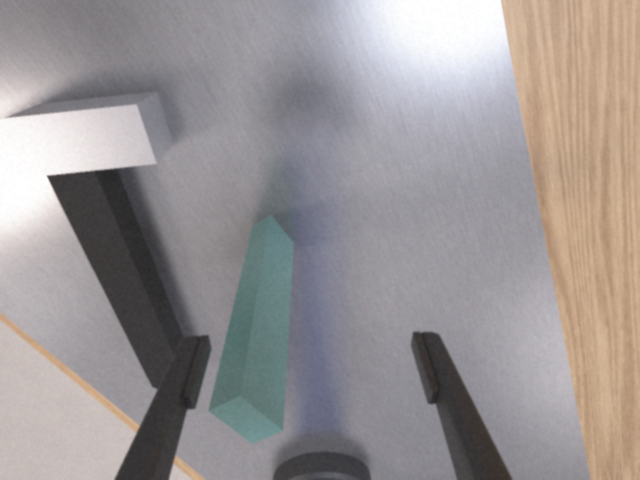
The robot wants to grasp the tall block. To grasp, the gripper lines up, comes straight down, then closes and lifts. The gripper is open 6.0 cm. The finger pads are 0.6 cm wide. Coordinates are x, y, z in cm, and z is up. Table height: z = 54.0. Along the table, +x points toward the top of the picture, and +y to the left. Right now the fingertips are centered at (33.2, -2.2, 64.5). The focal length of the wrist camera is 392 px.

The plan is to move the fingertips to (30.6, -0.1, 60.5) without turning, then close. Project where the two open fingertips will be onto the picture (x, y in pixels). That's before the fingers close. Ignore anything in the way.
(188, 314) and (332, 312)

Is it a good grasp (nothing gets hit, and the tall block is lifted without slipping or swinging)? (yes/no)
yes

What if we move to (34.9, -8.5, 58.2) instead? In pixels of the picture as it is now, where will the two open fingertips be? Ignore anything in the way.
(390, 194) and (533, 193)

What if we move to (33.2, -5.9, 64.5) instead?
(336, 338) and (533, 335)
